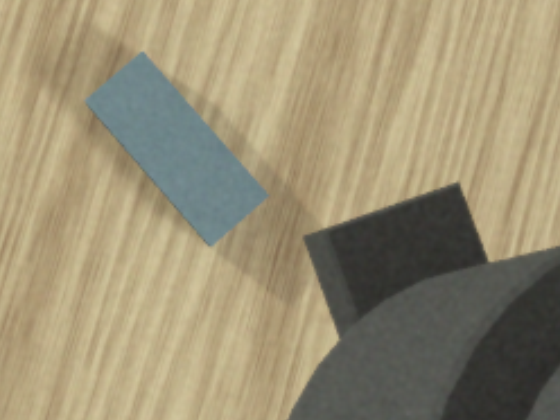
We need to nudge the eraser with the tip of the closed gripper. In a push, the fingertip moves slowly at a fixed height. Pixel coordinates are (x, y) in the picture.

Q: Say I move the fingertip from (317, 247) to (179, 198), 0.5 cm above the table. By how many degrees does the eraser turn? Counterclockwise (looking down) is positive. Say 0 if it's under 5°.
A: -16
